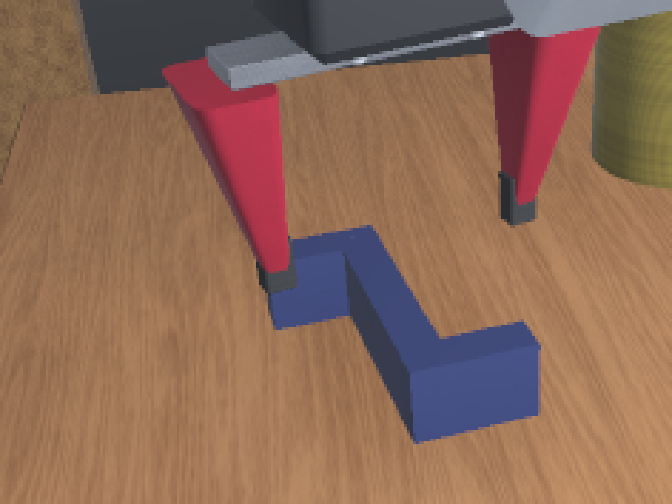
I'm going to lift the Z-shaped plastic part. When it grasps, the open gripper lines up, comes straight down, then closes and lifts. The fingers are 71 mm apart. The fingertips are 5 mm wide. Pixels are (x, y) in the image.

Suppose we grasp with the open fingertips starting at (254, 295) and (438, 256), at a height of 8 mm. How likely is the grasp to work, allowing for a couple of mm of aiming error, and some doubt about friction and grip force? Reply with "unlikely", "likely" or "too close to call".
too close to call
